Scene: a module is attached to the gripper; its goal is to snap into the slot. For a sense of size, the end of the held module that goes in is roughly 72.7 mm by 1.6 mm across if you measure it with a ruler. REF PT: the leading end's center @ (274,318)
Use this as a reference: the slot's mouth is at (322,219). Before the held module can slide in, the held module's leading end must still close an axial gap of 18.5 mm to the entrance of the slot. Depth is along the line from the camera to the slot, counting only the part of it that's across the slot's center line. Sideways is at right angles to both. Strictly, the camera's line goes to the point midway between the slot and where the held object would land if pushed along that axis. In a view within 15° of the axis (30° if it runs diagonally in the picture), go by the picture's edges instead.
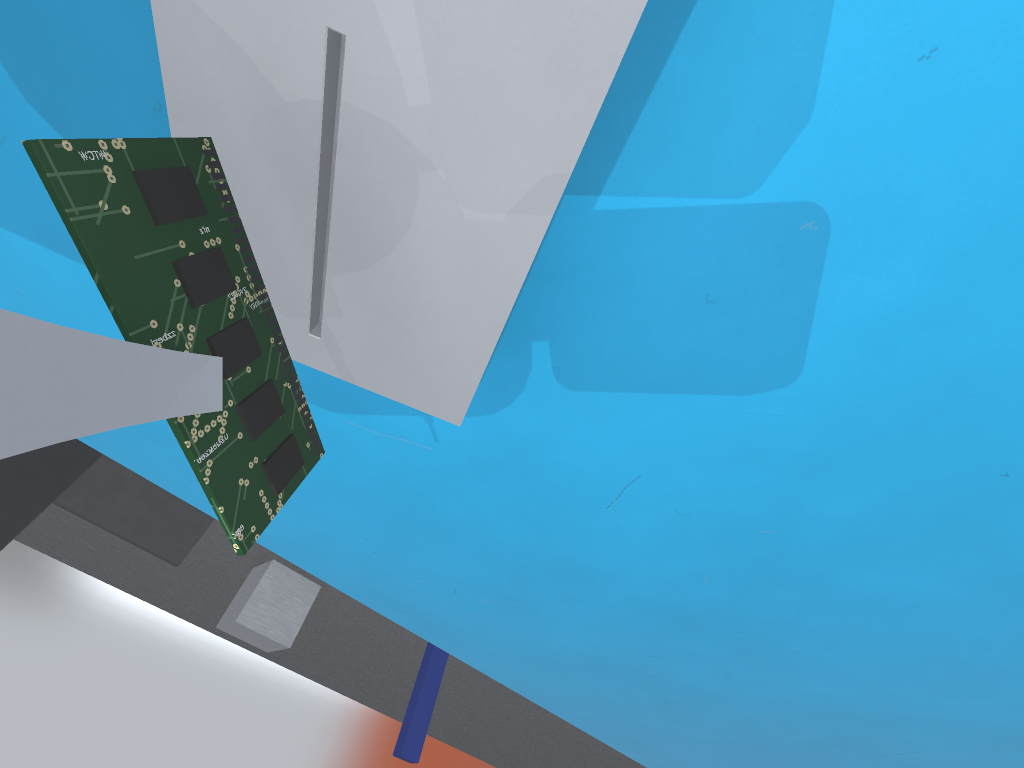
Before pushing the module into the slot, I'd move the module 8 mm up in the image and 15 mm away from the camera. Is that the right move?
Not yet. That move goes the wrong way. Tilt the module's tail end 8° down in the image and 13° away from the camera, pivoting on its leading end. Roll it 29° clockwise, as seen from its tail end. Shift the module 8 mm up in the image and 15 mm towards the camera. Then push it straight in.
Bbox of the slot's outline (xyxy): [308, 28, 344, 338]
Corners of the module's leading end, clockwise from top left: (207,146), (215,145), (323,447), (318,447)
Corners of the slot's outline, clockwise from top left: (327,28), (344,36), (319,338), (308,334)
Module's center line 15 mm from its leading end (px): (231,344)
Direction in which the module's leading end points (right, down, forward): [0.12, -0.46, 0.88]
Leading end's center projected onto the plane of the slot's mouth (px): (315,277)
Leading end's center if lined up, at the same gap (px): (277,257)
